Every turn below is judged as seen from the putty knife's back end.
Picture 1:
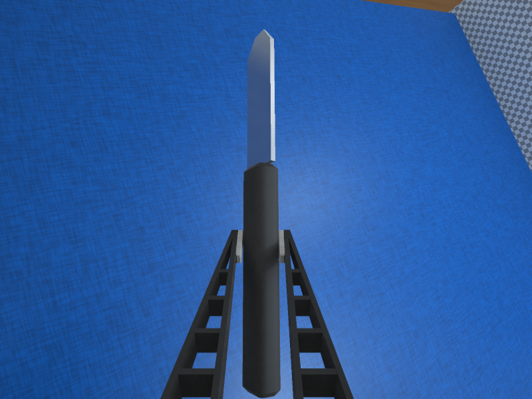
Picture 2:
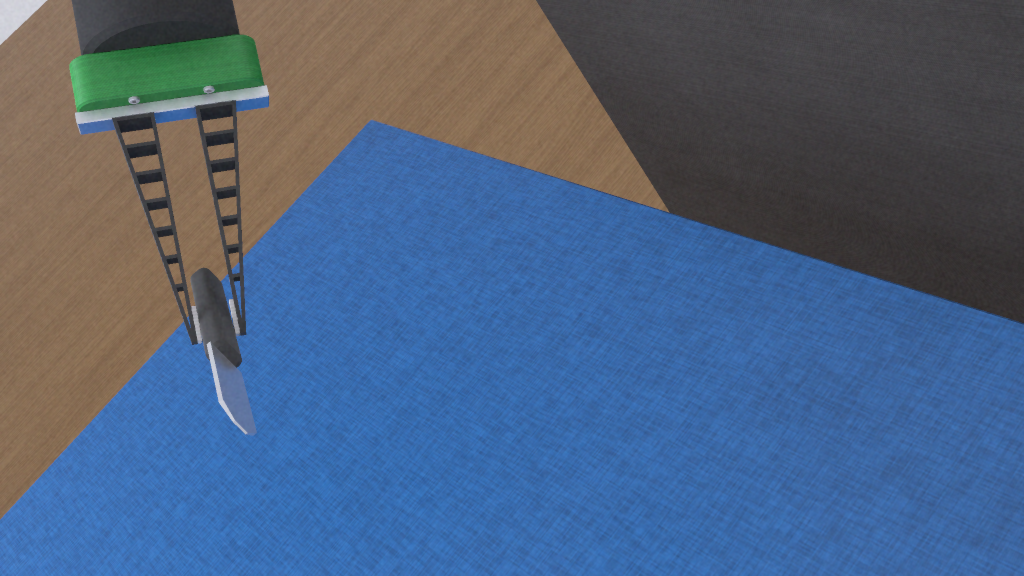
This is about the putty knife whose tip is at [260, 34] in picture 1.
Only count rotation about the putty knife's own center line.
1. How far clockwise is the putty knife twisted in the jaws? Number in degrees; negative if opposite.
30.7
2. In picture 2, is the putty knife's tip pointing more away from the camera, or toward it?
Toward
